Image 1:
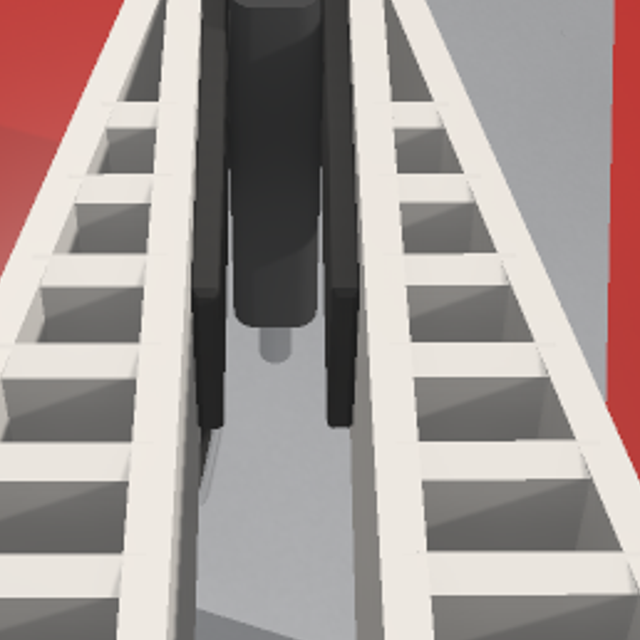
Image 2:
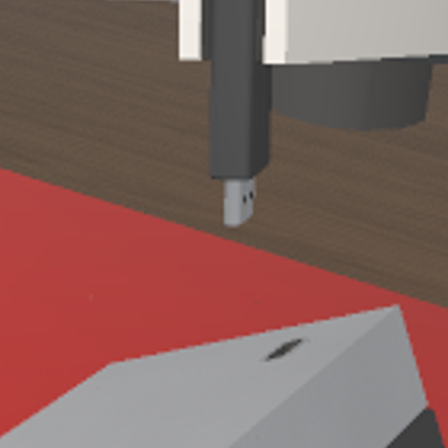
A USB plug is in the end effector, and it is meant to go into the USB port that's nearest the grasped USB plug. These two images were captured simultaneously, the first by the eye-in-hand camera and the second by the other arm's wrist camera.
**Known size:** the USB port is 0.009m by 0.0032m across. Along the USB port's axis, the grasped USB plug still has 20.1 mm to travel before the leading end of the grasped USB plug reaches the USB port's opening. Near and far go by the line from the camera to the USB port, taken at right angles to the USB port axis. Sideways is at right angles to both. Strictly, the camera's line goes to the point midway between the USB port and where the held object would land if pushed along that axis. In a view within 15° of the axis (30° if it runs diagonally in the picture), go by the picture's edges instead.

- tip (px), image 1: (275, 321)
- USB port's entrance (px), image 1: (188, 452)
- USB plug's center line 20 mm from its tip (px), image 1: (275, 148)
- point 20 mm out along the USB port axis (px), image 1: (264, 319)
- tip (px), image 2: (238, 219)
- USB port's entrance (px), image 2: (284, 349)
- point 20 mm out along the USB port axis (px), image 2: (244, 219)
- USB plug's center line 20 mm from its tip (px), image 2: (241, 79)
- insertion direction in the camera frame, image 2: [0.31, 0.92, 0.26]
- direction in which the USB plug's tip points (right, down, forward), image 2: [0.00, 0.92, 0.39]
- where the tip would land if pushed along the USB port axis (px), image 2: (279, 350)
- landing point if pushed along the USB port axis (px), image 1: (198, 455)

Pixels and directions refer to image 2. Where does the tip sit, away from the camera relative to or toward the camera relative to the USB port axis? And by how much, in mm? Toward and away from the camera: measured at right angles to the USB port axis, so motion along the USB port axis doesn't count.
0.4 mm away

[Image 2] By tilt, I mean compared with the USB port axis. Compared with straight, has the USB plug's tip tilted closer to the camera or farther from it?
Farther from the camera.

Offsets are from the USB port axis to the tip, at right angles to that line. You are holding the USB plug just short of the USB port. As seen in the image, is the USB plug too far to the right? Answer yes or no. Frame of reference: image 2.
No

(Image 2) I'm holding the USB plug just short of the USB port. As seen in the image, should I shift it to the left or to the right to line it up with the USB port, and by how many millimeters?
To the right, 0.8 mm

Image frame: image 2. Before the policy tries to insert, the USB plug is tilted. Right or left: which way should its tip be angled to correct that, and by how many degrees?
Right, 18 degrees

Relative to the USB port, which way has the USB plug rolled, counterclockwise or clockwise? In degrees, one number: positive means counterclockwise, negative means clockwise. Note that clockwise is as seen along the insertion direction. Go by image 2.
9
